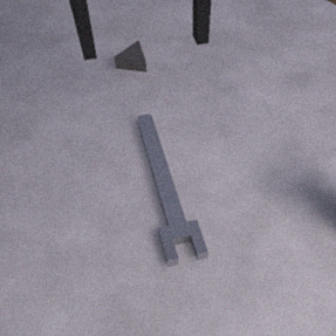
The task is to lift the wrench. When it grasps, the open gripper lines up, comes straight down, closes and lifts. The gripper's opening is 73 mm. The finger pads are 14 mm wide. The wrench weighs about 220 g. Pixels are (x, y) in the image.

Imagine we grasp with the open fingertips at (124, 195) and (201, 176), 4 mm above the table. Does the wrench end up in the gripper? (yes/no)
yes
